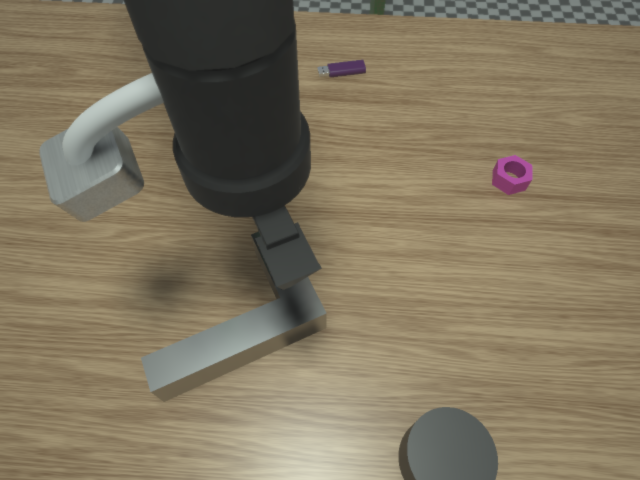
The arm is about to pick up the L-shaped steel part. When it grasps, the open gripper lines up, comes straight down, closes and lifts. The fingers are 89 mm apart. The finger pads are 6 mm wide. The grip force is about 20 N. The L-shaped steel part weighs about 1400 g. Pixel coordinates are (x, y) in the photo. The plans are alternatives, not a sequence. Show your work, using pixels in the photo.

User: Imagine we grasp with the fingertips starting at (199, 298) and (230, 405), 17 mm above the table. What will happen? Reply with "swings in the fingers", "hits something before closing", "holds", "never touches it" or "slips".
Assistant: Way in: clear.
The fingers overlap it by 16 mm from their tips.
Width at the pads: 26 mm
Once gripped, the pads press on it head-on.
Weight: about 1400 g
Center of mass: (253, 317), 39 mm horizontally from the middle of where it's gripped
That's more twist than the pads can resist.
Answer: swings in the fingers

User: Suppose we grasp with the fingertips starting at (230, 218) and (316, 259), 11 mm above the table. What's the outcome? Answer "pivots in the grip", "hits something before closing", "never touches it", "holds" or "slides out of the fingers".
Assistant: Way in: clear.
The fingers overlap it by 22 mm from their tips.
They meet a corner or a slope.
That's too steep for friction to hold.
Answer: slides out of the fingers

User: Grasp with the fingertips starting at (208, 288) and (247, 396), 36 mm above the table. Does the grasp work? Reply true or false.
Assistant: Way in: clear.
Between the pads: nothing. They close 4 mm short of it.
Answer: false

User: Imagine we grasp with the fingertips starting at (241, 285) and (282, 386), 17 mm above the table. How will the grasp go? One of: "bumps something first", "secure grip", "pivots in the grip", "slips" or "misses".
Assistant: Way in: clear.
The fingers overlap it by 16 mm from their tips.
Width at the pads: 26 mm
Once gripped, the pads press on it head-on.
Weight: about 1400 g
Center of mass: (253, 317), 15 mm horizontally from the middle of where it's gripped
The pads can hold that.
Answer: secure grip

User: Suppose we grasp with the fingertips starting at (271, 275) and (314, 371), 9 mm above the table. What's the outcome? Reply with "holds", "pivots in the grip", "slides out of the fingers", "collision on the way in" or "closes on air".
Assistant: Way in: a finger hits the L-shaped steel part at (264, 264).
Answer: collision on the way in

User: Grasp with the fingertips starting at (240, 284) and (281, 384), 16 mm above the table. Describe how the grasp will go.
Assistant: Way in: clear.
The fingers overlap it by 17 mm from their tips.
Width at the pads: 26 mm
Once gripped, the pads press on it head-on.
Weight: about 1400 g
Center of mass: (253, 317), 15 mm horizontally from the middle of where it's gripped
The pads can hold that.
Answer: It's held firmly, and lifts cleanly.
